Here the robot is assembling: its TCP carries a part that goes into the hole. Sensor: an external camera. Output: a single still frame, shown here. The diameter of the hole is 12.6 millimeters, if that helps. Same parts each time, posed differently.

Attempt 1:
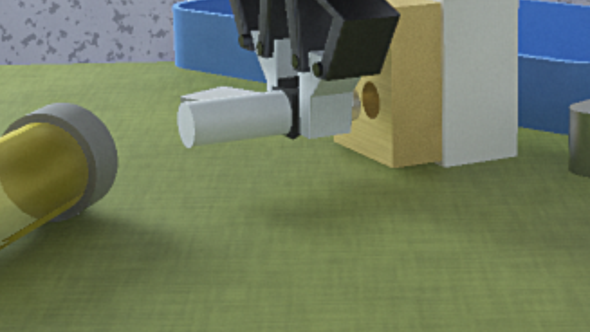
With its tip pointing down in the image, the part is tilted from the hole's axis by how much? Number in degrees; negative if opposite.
0

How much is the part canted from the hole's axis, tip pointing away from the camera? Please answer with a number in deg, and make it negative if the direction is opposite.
0

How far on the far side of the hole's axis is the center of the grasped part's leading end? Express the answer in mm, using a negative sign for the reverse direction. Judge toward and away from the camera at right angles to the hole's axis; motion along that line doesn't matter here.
-1
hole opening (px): (370, 100)

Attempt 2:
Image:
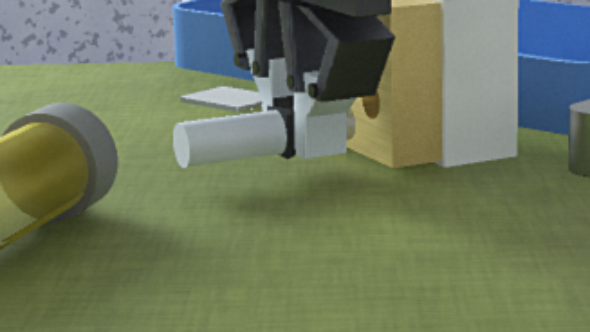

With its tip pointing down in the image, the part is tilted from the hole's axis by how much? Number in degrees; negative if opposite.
0

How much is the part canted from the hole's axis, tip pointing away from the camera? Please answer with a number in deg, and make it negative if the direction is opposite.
0

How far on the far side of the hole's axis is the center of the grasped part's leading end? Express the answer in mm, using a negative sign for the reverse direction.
2
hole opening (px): (370, 100)

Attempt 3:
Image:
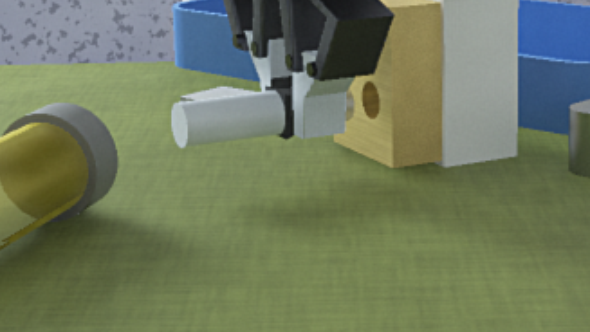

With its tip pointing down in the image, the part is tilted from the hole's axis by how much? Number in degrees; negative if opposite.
0

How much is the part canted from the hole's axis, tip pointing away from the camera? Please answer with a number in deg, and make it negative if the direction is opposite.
0

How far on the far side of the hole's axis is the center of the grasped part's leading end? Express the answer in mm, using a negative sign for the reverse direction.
0
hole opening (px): (370, 100)

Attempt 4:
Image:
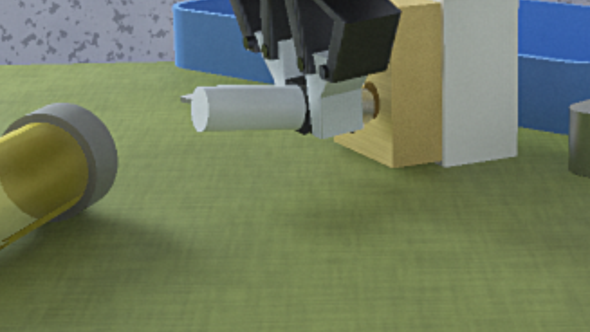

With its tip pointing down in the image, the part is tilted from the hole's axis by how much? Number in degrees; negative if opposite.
6

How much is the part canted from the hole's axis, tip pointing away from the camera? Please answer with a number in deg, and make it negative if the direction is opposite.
1

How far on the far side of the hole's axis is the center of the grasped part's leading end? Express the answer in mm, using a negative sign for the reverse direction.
-3
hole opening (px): (370, 100)

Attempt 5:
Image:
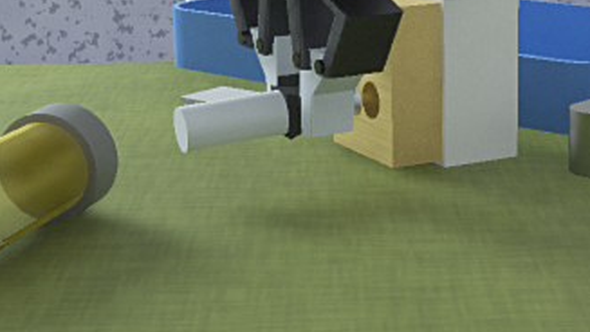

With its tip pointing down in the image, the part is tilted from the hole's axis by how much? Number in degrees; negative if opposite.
-2

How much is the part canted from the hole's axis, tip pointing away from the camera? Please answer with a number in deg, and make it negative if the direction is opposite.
-5

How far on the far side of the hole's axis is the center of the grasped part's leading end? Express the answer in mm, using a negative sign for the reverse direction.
-8
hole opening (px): (370, 100)

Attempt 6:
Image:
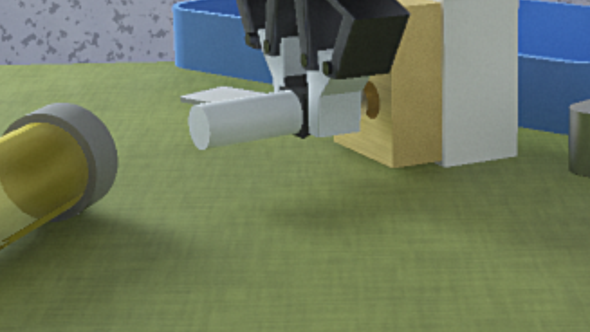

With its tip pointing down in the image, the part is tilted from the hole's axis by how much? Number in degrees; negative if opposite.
-2

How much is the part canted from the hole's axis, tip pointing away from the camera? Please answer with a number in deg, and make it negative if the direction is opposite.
5

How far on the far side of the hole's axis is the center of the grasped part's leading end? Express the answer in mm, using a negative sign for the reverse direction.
0
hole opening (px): (370, 100)

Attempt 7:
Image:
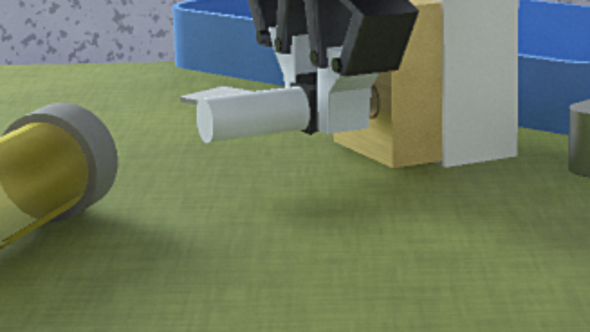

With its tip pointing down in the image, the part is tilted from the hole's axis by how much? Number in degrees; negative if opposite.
0

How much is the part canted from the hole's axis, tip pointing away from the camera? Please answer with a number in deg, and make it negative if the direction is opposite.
0

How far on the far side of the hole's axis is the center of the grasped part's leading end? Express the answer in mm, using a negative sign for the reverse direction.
0
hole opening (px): (370, 100)

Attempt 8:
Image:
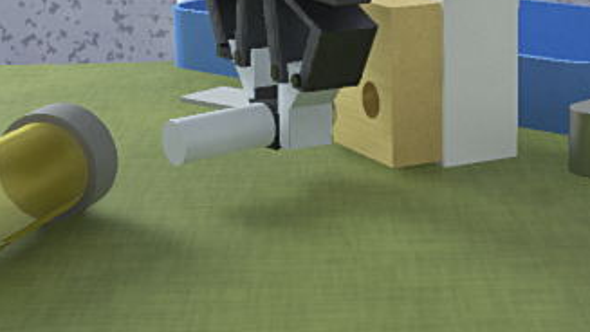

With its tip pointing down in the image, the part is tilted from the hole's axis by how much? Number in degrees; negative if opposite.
-4

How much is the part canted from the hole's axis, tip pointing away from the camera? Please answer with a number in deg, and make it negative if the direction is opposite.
9

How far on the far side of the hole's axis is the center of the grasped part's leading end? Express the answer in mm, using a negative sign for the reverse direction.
4
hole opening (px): (370, 100)
